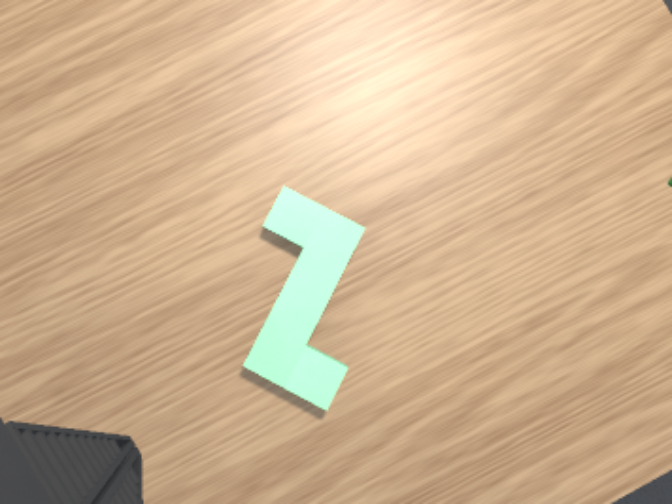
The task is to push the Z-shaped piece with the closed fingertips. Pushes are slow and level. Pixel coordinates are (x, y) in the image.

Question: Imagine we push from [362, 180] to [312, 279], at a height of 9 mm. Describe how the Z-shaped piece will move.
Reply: It slides along with almost no turn.
